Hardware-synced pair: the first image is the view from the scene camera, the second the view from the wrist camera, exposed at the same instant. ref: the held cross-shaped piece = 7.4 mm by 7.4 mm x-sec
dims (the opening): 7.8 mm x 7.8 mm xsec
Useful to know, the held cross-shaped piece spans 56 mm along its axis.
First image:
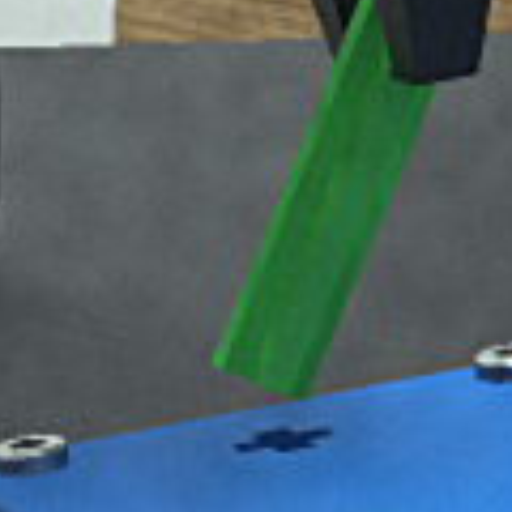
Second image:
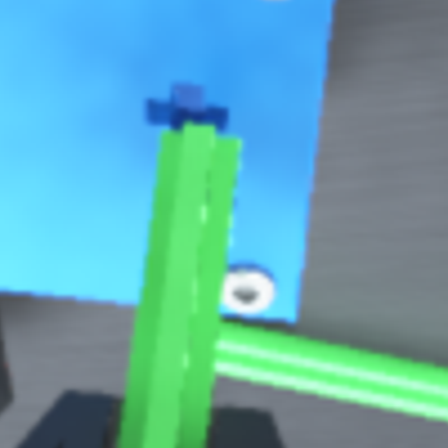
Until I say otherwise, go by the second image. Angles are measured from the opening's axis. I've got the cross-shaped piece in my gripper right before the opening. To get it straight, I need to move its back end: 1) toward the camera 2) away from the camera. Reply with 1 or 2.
1

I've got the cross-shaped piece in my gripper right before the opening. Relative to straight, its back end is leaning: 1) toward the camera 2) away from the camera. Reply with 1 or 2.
2

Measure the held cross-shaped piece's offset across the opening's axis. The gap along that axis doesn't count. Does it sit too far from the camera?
No.

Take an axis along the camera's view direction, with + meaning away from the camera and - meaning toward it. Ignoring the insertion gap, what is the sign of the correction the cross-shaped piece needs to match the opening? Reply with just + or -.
+

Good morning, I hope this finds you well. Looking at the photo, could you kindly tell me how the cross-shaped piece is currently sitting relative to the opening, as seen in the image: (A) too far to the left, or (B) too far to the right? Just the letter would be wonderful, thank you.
B

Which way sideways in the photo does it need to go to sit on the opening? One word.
left
